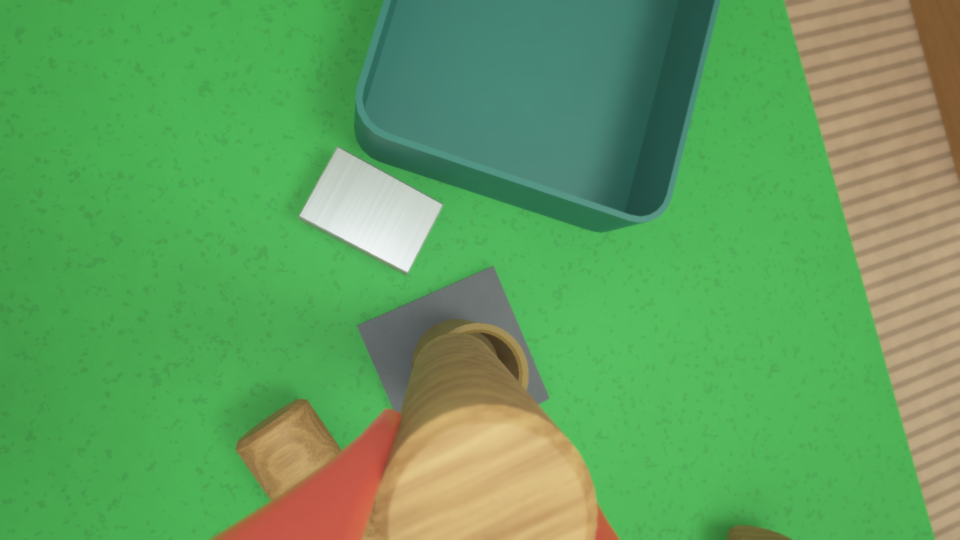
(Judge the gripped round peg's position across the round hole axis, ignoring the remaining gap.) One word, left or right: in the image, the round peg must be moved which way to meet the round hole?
right
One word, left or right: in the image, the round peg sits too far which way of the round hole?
left
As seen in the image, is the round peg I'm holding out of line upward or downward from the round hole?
upward
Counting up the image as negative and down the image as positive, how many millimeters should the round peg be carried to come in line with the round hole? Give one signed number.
+1 mm
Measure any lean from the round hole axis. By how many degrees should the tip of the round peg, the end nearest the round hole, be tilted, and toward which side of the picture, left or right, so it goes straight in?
8° to the left
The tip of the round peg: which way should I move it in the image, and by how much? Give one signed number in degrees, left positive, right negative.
8°
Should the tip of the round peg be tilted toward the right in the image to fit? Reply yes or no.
no
